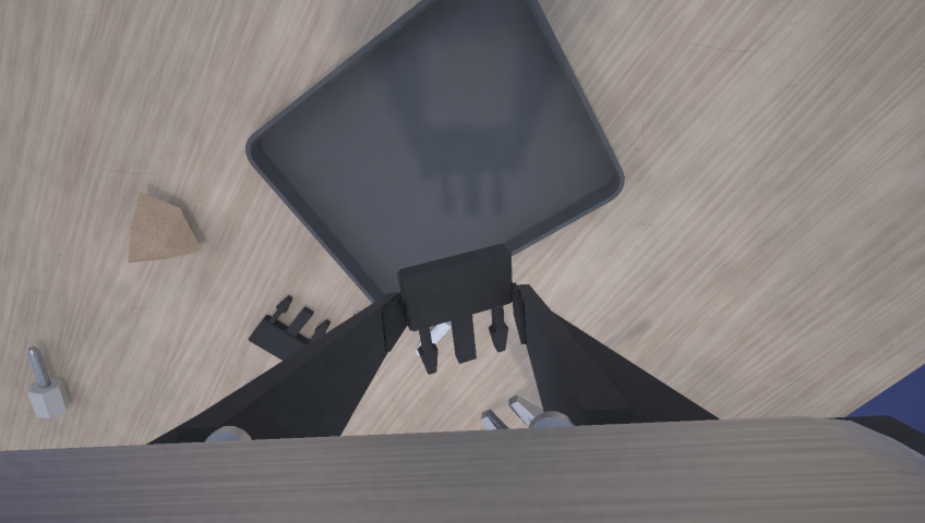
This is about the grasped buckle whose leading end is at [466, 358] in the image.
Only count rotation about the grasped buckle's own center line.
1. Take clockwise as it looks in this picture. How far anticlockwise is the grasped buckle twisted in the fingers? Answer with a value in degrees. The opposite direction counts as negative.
+20

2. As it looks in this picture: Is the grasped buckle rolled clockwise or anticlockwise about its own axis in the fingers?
Anticlockwise

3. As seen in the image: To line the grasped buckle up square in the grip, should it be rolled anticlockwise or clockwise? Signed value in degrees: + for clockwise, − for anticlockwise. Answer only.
+20
